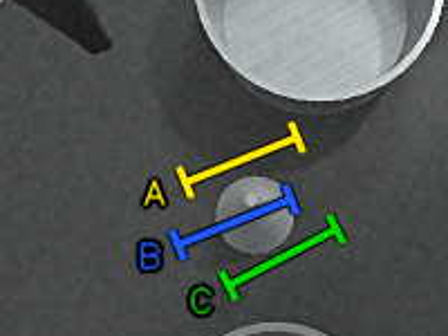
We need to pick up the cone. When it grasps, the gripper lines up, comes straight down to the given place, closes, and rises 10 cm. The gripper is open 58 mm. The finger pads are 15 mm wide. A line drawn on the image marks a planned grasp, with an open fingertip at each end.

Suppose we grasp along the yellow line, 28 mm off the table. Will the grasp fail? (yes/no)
yes
